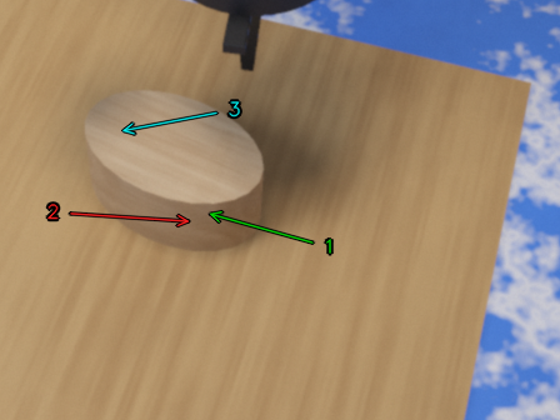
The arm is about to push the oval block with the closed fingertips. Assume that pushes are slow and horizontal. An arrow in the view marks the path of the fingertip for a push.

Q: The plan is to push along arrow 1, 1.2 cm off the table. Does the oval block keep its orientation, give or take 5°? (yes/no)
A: no

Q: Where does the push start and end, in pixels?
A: From (312, 242) to (210, 214)
